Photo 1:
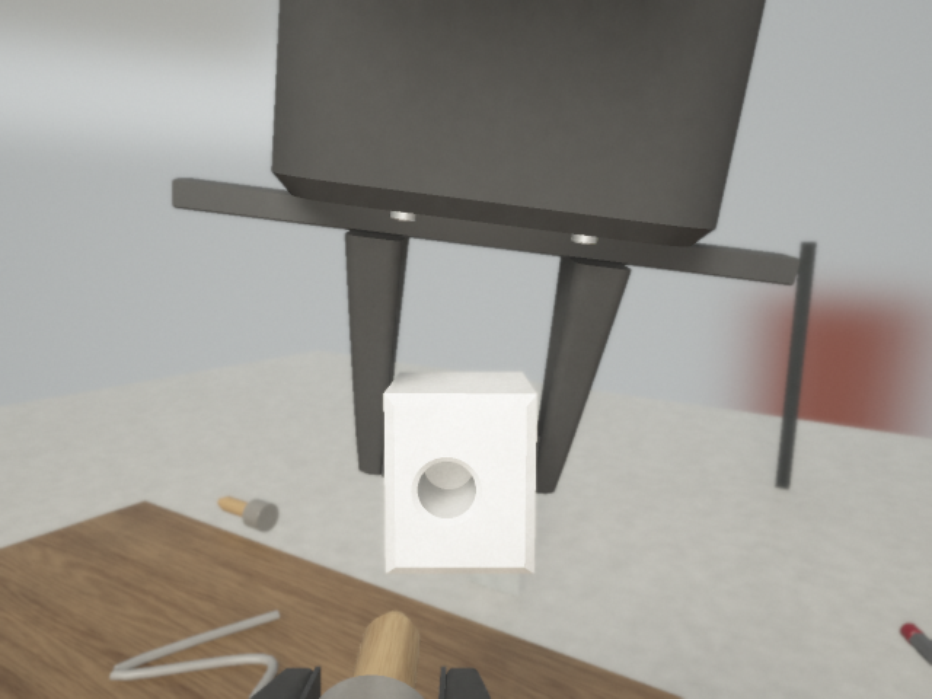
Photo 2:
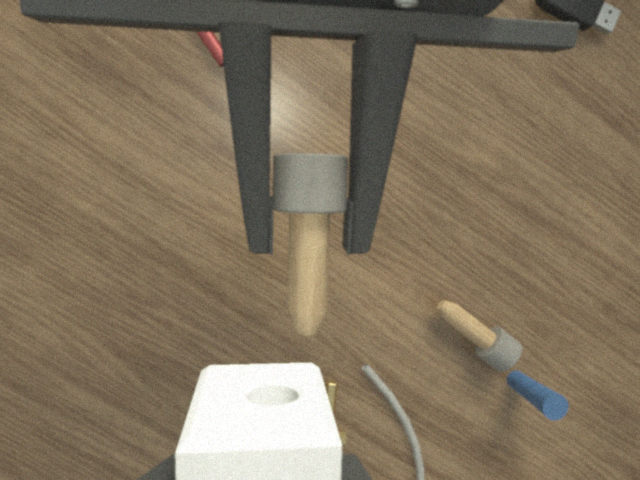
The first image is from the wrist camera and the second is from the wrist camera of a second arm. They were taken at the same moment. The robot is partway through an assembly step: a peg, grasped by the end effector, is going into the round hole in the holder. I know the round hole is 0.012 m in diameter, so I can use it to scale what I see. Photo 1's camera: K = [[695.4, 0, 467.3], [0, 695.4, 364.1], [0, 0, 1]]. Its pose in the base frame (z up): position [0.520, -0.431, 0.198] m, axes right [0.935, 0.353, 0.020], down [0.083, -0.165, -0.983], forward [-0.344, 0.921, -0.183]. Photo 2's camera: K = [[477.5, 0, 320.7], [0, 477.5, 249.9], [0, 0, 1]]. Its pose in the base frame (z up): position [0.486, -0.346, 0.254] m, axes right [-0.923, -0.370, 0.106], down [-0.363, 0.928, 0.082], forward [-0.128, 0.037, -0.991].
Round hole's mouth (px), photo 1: (446, 491)
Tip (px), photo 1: (394, 625)
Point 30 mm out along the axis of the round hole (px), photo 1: (442, 547)
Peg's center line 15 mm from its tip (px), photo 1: (386, 666)
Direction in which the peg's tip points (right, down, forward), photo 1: [-0.01, -0.11, 0.99]
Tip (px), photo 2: (307, 331)
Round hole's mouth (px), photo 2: (272, 391)
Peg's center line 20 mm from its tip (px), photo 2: (308, 261)
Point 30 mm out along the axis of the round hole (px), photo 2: (273, 261)
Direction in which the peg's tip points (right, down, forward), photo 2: [-0.02, 0.99, 0.15]
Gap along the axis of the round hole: 5 mm
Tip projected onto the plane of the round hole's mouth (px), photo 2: (306, 350)
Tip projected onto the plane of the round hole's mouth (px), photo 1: (397, 612)

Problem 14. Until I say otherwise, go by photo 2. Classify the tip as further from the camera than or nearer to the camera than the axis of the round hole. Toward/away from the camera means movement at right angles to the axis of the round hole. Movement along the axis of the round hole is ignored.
Further
